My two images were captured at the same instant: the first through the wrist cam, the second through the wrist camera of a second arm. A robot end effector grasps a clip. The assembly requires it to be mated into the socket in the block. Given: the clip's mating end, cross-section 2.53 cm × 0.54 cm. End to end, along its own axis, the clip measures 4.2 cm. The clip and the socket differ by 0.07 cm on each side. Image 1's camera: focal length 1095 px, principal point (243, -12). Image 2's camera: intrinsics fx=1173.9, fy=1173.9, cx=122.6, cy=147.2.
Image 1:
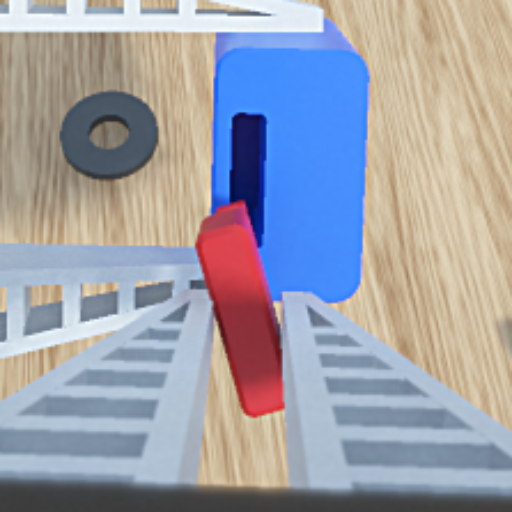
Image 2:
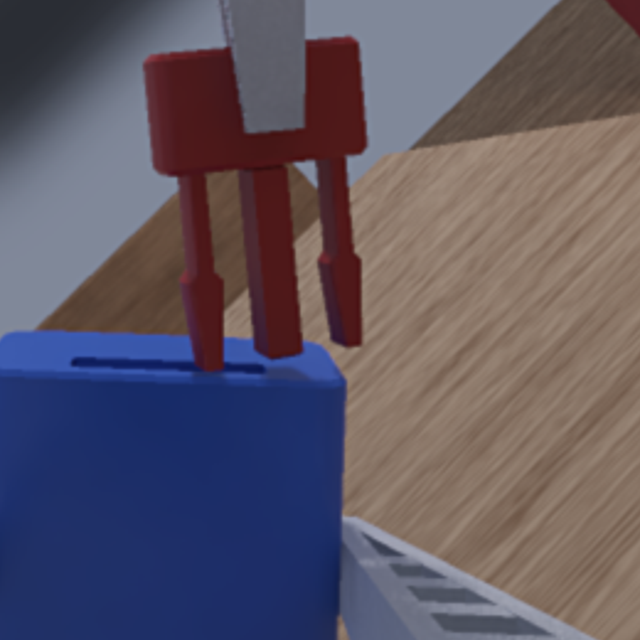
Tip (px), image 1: (246, 261)
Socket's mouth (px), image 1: (247, 181)
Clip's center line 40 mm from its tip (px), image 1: (244, 318)
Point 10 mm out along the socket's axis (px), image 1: (248, 196)
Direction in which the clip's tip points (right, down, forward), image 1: [0.01, 0.03, 1.00]
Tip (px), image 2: (278, 354)
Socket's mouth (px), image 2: (168, 365)
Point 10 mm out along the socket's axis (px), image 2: (170, 292)
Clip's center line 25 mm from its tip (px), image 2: (262, 172)
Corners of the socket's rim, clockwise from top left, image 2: (73, 356), (264, 363), (268, 374), (68, 367)
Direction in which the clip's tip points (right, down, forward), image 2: [0.10, 0.99, 0.06]
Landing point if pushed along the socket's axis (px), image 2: (278, 368)
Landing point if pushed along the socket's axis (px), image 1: (246, 257)
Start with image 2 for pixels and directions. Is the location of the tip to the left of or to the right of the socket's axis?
Right
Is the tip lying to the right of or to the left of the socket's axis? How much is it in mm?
Right, 15.0 mm
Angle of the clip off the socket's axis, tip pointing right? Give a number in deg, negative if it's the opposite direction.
7.0
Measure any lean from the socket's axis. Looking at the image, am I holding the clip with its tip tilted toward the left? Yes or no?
No
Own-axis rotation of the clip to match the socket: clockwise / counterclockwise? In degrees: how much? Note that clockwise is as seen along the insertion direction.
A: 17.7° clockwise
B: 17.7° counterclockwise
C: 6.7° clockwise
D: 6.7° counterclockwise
A
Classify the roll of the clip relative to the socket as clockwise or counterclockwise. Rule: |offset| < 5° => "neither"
Counterclockwise
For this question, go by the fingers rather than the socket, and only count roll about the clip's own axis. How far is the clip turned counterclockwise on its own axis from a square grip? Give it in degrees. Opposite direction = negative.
17.7
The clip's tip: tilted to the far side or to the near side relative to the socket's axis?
Far side
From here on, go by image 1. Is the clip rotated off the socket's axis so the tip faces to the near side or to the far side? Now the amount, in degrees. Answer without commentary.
Far side, 7.3°
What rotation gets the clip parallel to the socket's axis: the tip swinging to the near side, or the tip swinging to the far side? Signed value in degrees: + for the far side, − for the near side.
-7.3
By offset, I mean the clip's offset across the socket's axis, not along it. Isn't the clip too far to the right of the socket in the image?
No
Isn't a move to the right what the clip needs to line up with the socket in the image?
Yes
